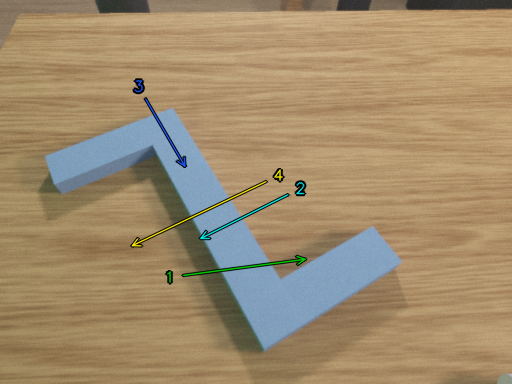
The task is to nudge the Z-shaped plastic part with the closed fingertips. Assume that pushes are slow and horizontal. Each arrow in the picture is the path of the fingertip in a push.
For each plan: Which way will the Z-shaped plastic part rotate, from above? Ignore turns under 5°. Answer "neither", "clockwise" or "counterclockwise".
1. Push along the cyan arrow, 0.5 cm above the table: clockwise
